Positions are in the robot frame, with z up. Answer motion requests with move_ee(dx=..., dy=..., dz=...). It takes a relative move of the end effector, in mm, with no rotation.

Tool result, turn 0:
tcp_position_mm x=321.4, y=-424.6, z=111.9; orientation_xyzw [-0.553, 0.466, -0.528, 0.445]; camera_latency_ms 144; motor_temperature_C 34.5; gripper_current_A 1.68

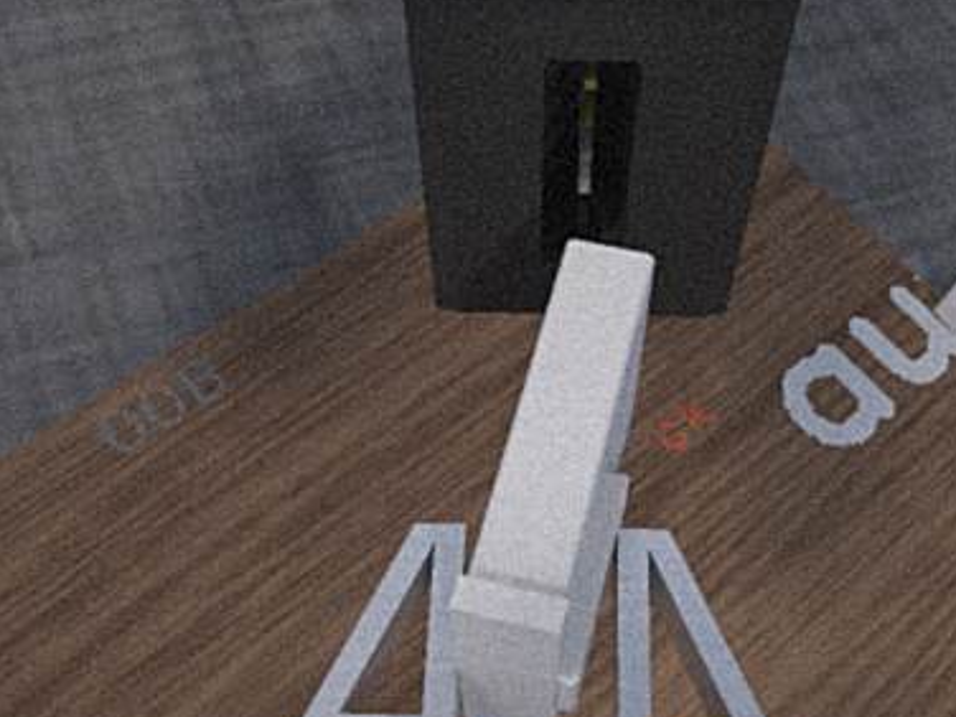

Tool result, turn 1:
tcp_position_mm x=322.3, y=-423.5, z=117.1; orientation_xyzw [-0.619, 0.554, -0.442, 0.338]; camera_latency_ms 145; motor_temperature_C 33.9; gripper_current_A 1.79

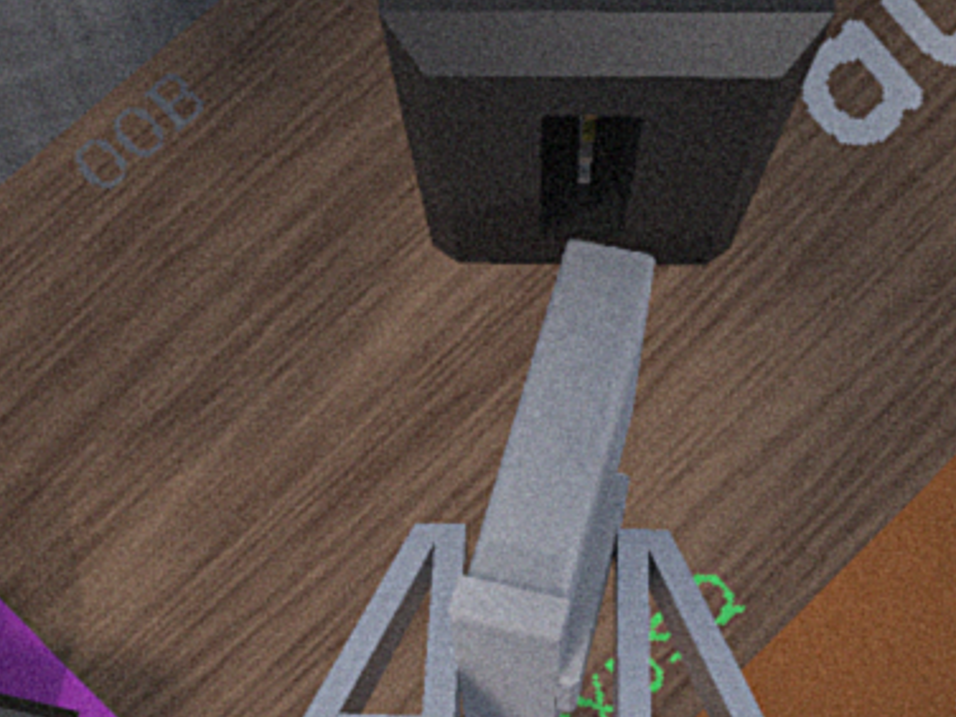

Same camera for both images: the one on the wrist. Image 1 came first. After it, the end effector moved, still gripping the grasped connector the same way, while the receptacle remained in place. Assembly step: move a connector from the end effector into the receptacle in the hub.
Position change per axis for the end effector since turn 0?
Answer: x=0.9, y=1.1, z=5.2
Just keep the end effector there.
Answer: move_ee(dx=0.0, dy=0.0, dz=0.0)
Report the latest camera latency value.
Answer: 145 ms
